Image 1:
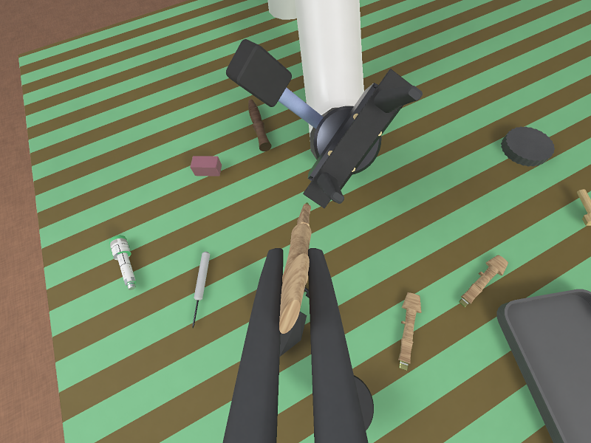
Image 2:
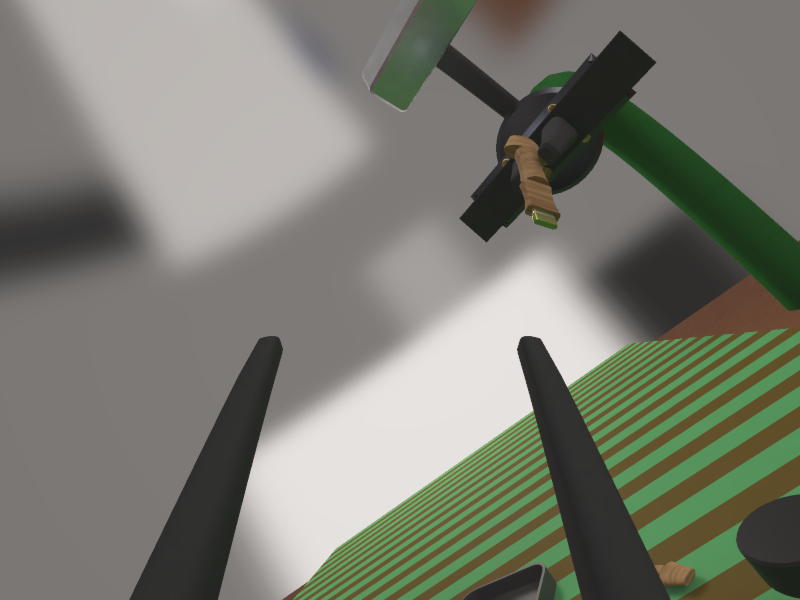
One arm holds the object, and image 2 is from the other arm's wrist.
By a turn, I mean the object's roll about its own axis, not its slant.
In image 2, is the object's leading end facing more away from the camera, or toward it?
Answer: toward
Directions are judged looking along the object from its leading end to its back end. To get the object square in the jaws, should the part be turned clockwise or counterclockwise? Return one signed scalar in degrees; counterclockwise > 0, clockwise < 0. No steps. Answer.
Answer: -19
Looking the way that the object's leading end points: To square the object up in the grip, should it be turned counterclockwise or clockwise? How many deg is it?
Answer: counterclockwise, 19°
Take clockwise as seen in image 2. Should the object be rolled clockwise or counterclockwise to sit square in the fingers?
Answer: clockwise
